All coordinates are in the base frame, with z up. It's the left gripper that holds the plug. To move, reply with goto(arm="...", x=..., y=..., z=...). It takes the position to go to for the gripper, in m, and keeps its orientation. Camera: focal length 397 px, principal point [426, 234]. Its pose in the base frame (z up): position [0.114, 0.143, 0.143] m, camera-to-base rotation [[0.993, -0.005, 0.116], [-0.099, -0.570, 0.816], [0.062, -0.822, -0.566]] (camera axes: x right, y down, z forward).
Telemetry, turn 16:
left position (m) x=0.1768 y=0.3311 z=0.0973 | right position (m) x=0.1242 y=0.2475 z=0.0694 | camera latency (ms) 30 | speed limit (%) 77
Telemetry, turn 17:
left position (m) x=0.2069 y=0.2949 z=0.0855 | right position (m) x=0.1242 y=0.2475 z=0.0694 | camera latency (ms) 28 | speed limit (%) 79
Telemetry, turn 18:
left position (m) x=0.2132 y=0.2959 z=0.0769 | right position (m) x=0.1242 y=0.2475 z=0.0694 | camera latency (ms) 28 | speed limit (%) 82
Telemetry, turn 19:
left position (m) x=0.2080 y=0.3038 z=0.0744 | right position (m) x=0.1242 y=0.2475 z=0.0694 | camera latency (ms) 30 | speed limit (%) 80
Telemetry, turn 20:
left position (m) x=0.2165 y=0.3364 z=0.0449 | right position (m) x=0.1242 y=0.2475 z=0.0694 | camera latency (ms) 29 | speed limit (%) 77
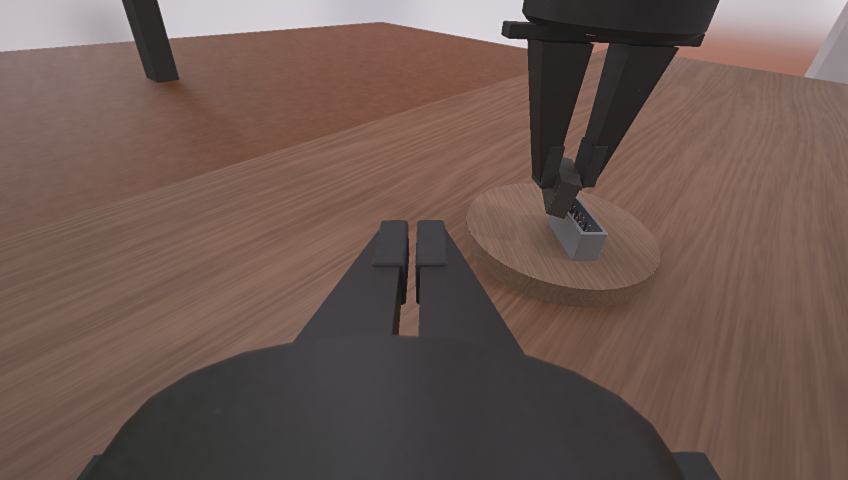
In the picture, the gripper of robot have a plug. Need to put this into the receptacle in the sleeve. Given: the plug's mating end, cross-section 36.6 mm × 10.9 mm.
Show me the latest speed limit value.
77%
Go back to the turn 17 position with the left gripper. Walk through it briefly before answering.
Now at x=0.2165 y=0.3364 z=0.0449
Move by x=-0.0096 y=-0.0415 z=0.0406
x: 0.2165 - 0.0096 = 0.2069
y: 0.3364 - 0.0415 = 0.2949
z: 0.0449 + 0.0406 = 0.0855
Answer: goto(arm="left", x=0.2069, y=0.2949, z=0.0855)
